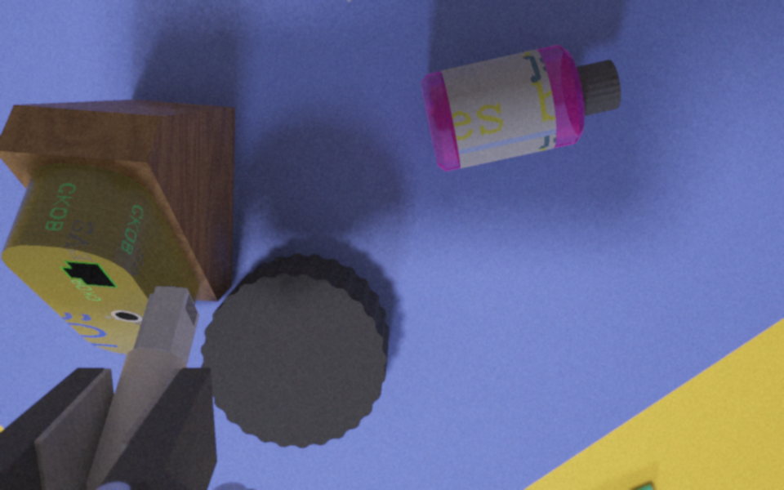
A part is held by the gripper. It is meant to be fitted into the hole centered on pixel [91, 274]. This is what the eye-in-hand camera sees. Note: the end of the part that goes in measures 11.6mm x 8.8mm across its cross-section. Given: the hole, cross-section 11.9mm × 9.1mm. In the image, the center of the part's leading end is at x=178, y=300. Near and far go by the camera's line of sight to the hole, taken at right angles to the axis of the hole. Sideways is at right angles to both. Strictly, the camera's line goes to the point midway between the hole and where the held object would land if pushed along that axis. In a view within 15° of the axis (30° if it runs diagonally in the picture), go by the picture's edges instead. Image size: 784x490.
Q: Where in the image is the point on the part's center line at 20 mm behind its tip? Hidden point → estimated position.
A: x=154, y=387
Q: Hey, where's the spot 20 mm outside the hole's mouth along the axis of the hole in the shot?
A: x=64, y=360
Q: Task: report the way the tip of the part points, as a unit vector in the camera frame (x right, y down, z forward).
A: [0.06, -0.82, 0.57]
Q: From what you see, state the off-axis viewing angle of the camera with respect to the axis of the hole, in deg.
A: 69°
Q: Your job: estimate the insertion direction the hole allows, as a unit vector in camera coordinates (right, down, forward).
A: [0.07, -0.88, 0.47]
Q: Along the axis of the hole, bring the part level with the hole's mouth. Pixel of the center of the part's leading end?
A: x=184, y=277
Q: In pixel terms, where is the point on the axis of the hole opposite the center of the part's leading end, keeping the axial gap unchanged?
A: x=84, y=296
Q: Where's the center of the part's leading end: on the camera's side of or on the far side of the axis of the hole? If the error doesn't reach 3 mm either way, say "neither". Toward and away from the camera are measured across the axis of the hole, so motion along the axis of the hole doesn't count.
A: camera's side
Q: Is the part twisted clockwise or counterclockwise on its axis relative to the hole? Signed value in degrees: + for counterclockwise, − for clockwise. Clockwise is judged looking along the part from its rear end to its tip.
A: 2
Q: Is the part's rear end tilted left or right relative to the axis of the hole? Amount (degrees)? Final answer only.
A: left, 2°
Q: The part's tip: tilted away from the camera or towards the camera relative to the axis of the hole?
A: away
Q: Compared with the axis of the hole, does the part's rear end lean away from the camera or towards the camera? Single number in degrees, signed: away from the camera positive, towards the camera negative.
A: -6
